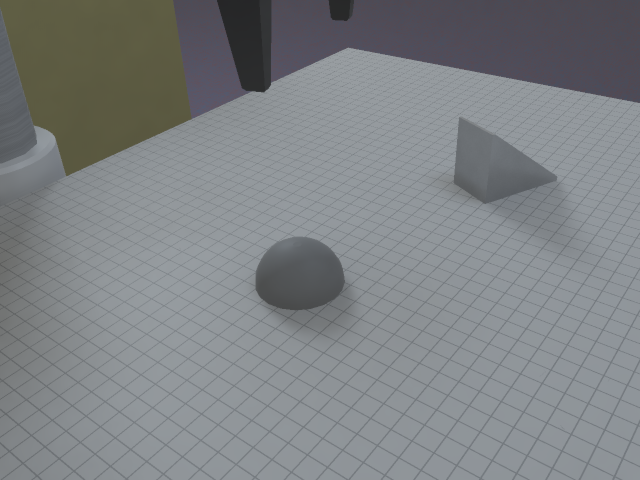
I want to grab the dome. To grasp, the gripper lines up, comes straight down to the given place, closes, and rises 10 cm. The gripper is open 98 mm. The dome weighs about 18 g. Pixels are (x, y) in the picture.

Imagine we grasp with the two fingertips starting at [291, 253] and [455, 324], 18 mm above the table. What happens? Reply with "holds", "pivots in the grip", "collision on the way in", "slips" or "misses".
collision on the way in
